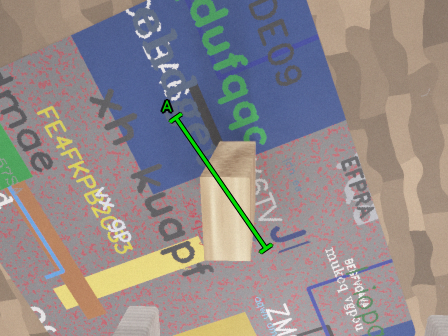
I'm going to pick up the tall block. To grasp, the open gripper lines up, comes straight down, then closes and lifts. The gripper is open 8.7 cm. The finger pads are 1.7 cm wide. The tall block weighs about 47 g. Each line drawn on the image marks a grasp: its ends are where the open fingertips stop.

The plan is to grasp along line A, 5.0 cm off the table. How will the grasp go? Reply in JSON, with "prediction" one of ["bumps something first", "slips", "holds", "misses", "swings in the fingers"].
{"prediction": "holds"}
